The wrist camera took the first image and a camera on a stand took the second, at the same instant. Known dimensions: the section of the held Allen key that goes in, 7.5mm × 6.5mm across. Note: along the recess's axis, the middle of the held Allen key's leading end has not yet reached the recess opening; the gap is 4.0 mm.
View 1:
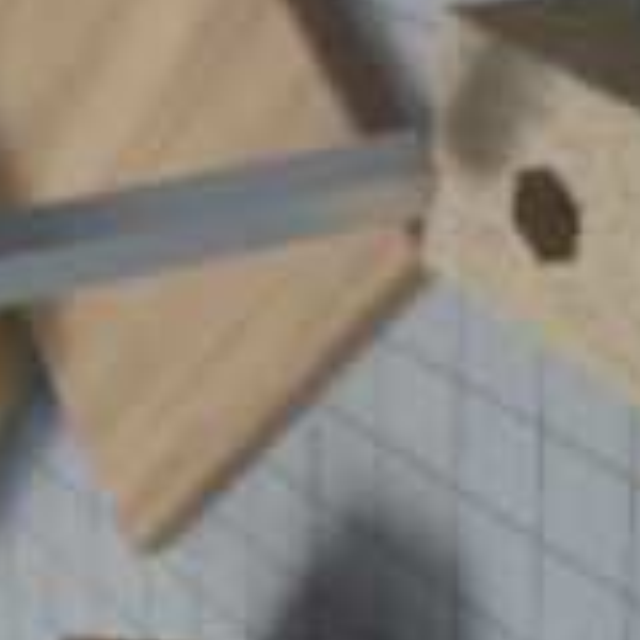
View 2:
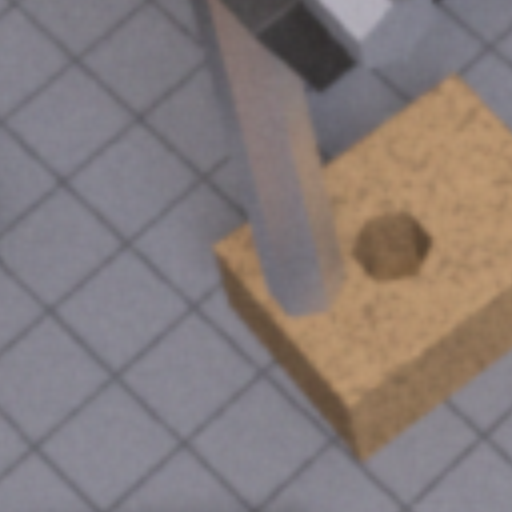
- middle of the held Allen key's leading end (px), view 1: (414, 173)
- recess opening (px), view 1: (545, 215)
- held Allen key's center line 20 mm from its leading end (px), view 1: (183, 221)
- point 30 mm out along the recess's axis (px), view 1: (184, 293)
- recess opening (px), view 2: (392, 246)
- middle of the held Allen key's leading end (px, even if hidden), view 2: (307, 286)
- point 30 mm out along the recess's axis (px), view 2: (358, 80)
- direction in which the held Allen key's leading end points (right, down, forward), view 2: [0.07, 0.64, 0.76]
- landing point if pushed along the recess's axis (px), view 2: (312, 306)
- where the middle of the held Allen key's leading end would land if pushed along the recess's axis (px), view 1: (458, 164)

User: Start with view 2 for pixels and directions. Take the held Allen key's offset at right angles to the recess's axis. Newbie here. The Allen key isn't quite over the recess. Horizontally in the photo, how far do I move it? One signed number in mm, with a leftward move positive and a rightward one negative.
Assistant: -8.6 mm

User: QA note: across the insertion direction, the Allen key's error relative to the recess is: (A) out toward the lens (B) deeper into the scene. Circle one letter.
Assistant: A

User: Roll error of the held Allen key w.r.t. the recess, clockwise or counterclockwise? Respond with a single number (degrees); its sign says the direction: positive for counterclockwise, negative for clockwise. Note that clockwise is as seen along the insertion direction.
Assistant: 0

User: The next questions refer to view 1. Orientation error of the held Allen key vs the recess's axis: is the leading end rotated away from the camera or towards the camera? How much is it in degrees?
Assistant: 0°

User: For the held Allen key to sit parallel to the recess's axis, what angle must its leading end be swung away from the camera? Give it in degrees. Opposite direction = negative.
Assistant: 0
